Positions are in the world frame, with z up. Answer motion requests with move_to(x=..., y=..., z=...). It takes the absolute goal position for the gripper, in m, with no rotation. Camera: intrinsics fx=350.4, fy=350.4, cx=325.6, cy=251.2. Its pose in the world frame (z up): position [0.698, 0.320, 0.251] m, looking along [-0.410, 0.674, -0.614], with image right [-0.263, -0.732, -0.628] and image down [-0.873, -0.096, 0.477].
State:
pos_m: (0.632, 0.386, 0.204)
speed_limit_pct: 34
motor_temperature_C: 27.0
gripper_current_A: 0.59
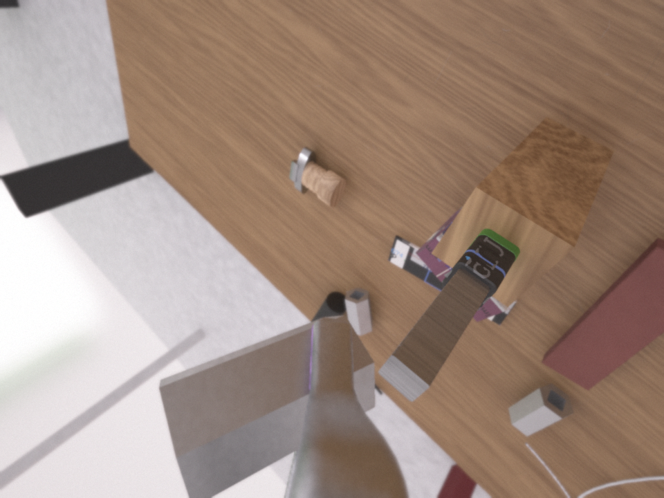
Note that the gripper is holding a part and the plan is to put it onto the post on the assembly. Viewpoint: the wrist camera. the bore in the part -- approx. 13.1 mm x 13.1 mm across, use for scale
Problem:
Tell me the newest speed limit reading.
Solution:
34%
